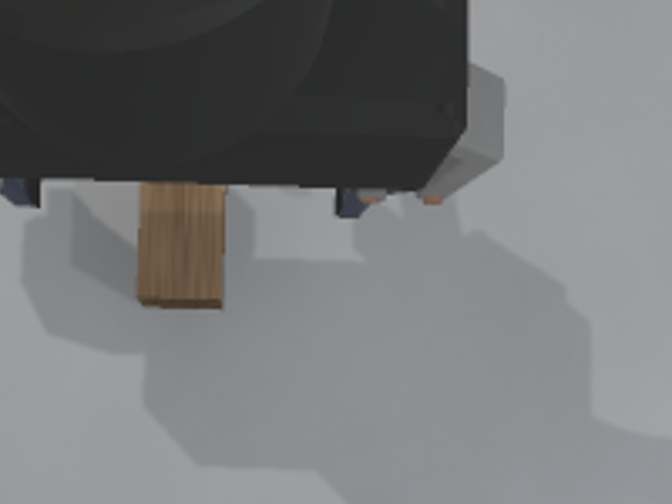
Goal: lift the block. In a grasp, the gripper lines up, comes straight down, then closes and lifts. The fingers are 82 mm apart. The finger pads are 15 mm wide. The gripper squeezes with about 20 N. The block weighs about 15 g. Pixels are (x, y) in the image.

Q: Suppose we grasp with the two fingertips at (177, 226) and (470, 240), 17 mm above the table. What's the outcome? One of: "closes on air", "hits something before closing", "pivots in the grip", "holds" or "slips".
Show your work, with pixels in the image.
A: Way in: a finger hits the block at (173, 246).
Answer: hits something before closing
